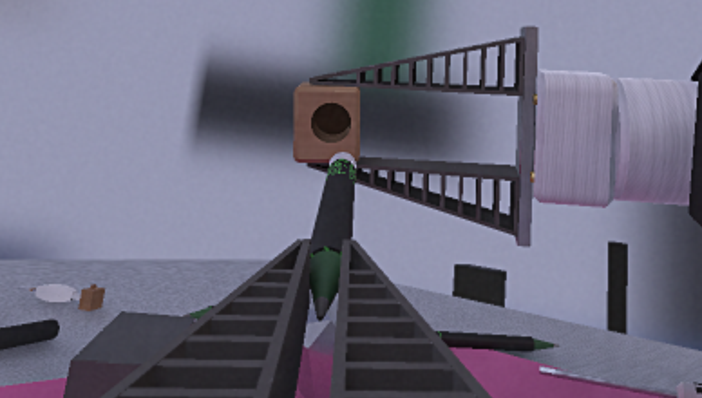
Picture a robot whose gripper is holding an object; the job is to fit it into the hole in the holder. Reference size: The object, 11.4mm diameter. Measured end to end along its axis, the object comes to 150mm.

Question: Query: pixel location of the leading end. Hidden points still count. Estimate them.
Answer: [342, 164]
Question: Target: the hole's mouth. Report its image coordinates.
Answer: [331, 122]
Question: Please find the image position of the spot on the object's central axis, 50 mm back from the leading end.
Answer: [338, 194]
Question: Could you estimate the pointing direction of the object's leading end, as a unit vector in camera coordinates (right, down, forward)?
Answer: [0.00, 0.00, 1.00]
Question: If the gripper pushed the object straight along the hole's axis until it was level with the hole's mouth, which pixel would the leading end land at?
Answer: [343, 157]
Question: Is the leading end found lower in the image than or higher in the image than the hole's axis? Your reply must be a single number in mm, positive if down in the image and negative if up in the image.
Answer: 15.7
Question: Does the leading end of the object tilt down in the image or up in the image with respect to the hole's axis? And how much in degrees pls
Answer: 0 degrees
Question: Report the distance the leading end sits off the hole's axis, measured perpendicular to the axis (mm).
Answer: 16.8 mm
